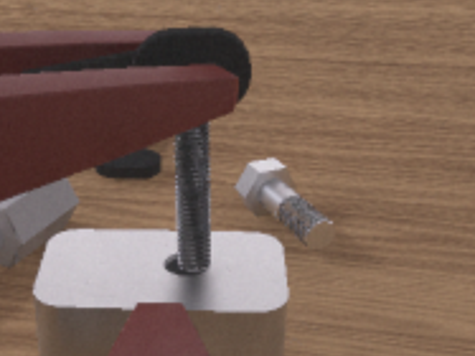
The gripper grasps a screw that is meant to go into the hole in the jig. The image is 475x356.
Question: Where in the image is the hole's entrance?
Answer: [186, 264]
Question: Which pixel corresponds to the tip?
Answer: [194, 264]
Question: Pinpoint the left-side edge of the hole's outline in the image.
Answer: [166, 263]
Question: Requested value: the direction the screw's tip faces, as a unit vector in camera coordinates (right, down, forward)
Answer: [0.07, 0.86, 0.50]
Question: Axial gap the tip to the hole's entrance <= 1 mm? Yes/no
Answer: Yes
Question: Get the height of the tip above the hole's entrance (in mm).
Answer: 0 mm
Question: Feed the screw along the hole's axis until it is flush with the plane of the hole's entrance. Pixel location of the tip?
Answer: [194, 266]
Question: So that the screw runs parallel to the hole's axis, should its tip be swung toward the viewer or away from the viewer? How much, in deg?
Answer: Away, 1.6°
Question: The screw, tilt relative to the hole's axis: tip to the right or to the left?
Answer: Right
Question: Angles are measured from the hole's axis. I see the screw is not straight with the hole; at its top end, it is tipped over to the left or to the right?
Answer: It is tipped to the left.
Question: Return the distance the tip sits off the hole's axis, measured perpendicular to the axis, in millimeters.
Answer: 2 mm
